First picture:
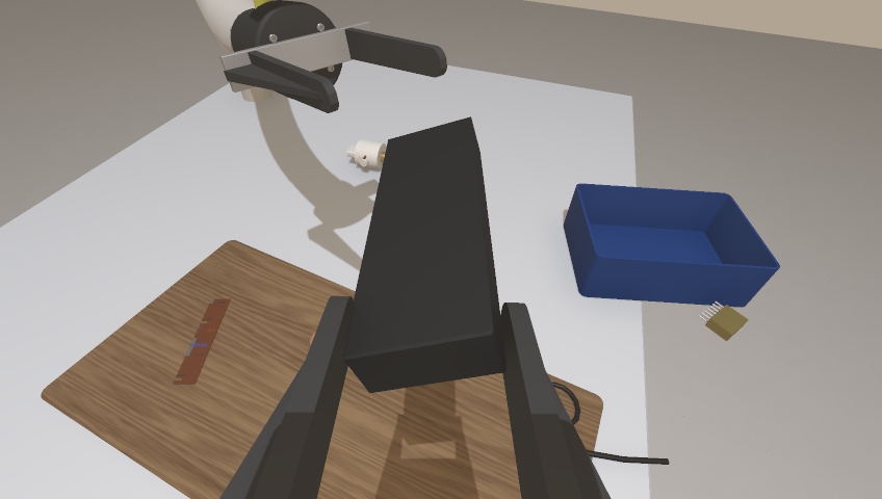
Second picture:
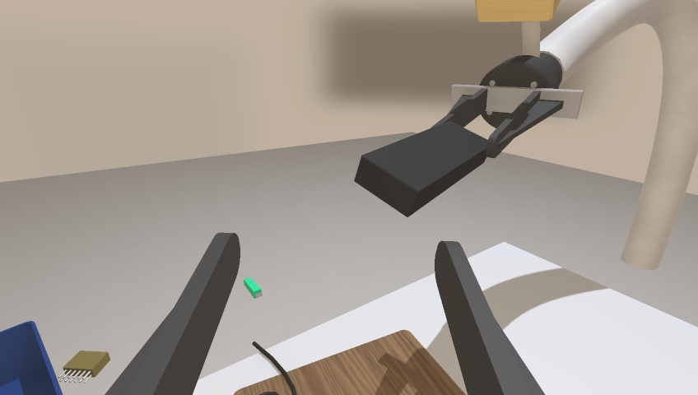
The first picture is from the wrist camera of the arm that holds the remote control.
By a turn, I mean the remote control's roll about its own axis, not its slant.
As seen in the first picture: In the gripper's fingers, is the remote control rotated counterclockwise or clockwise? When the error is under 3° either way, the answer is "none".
counterclockwise
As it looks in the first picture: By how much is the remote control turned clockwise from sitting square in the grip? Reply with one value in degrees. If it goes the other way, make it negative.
-19
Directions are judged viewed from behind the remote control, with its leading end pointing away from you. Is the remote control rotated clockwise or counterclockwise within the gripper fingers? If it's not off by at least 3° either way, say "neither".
counterclockwise
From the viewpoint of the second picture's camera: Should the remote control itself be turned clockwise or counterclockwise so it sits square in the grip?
counterclockwise
